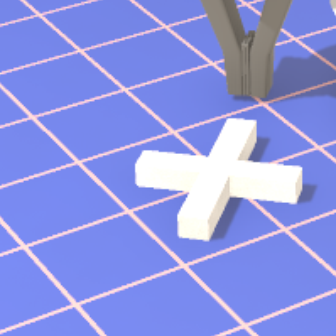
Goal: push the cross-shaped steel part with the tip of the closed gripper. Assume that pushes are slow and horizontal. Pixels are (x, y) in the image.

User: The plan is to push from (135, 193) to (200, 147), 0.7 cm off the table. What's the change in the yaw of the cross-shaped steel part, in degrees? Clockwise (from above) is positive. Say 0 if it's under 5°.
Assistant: 47

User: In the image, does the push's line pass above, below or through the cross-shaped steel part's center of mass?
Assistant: Above it

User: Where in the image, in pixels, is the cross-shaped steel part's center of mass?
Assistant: (219, 176)

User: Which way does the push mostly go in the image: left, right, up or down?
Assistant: right
